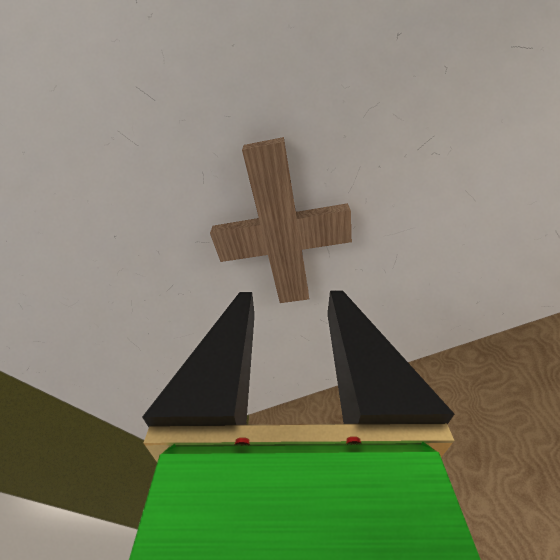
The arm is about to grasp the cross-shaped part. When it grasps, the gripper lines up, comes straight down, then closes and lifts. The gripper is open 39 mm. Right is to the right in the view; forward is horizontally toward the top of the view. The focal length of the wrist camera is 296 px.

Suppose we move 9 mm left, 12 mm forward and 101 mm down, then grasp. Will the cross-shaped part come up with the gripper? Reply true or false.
true
